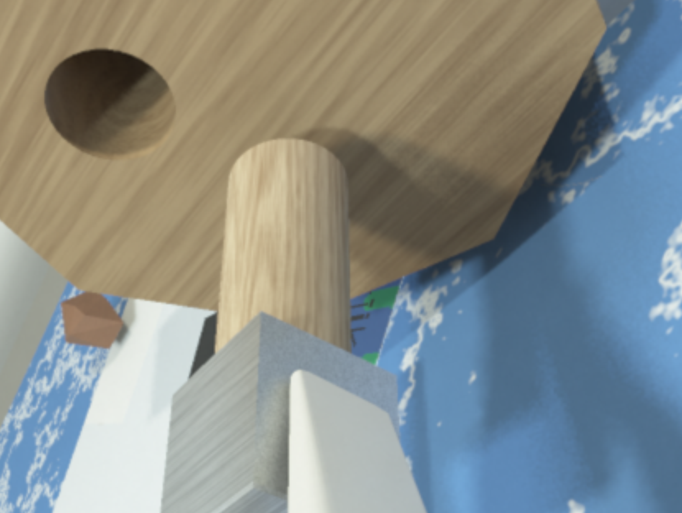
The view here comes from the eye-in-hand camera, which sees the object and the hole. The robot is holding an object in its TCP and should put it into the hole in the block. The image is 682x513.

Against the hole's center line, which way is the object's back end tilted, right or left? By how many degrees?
1° left
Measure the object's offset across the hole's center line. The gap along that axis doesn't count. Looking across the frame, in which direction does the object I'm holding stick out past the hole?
To the right.
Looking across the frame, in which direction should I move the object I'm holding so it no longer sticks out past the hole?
To the left.
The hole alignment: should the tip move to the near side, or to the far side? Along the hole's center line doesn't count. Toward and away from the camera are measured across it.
Near side
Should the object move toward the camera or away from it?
toward
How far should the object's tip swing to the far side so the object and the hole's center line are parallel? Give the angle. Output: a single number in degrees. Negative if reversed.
2
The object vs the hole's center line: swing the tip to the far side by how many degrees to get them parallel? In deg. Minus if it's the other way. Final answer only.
2
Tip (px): (288, 186)
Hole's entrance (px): (110, 107)
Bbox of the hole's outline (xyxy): [44, 48, 175, 160]
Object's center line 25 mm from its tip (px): (285, 288)
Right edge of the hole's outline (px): (175, 114)
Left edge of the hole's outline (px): (44, 100)
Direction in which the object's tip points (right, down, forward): [0.04, -0.83, 0.56]
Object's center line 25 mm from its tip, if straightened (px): (287, 286)
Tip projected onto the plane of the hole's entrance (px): (288, 143)
